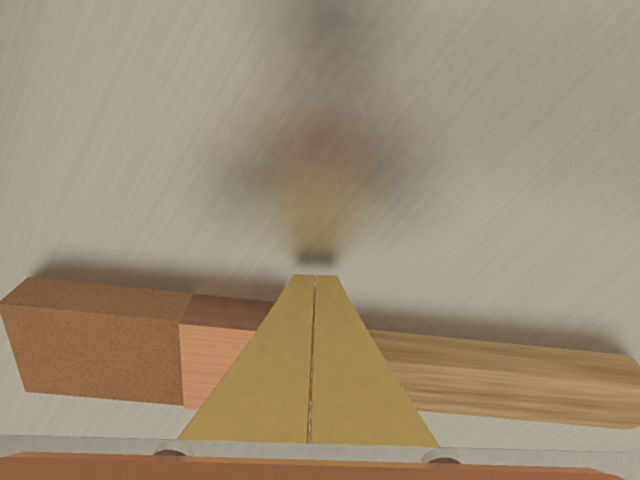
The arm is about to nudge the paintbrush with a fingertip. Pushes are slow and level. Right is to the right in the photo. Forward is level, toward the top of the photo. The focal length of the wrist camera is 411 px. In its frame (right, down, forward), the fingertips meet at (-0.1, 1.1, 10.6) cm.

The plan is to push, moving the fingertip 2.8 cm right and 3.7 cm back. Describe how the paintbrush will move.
It slides, and turns clockwise by about 10° (seen from above).

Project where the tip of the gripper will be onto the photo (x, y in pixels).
(410, 386)

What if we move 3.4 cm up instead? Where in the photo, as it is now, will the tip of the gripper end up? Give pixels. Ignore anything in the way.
(311, 388)

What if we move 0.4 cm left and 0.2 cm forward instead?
(298, 275)

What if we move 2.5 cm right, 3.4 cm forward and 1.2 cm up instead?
(444, 168)

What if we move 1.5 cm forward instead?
(314, 228)

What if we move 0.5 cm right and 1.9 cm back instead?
(331, 339)
